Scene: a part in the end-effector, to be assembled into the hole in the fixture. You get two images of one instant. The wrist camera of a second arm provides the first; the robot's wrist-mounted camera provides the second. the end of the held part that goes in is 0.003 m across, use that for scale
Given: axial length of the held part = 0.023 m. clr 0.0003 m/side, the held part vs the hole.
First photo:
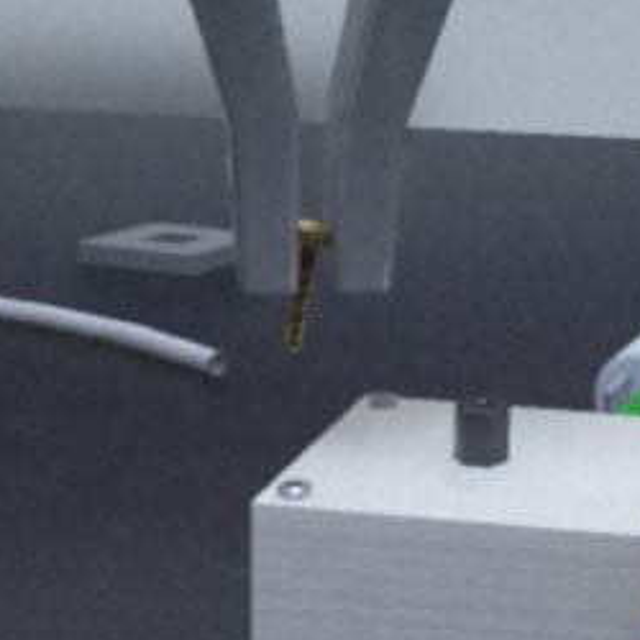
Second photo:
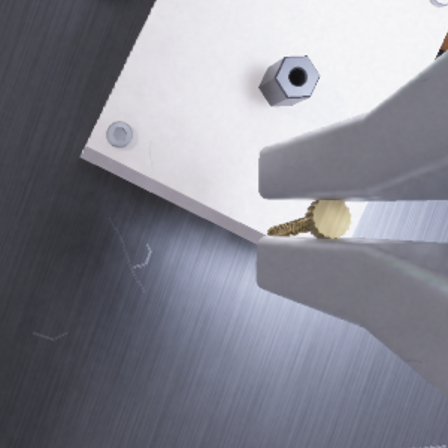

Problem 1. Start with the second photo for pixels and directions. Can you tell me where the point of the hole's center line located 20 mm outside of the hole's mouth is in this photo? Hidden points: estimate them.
(338, 54)
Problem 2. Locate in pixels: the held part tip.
(273, 233)
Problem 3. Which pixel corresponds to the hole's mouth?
(298, 76)
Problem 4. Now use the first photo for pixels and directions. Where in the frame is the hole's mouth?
(482, 403)
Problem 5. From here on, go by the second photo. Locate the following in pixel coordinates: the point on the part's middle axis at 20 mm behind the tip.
(323, 219)
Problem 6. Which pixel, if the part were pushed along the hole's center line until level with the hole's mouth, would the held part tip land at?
(257, 232)
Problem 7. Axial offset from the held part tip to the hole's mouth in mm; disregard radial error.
10 mm
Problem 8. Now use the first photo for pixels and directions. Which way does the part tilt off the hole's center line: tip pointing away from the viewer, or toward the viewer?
away
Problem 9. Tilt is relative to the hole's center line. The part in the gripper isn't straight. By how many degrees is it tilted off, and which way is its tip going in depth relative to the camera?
4°, tip away from the camera
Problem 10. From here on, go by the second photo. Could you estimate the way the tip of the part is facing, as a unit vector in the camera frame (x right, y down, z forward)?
[-0.20, 0.14, 0.97]
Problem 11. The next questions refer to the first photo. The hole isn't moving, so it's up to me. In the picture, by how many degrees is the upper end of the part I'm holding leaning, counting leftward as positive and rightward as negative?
-9°
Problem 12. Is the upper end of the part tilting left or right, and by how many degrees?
Right, 9 degrees
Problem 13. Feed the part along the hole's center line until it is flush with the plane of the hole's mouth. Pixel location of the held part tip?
(291, 399)
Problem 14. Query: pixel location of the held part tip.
(291, 347)
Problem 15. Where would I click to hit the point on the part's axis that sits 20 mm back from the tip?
(310, 242)
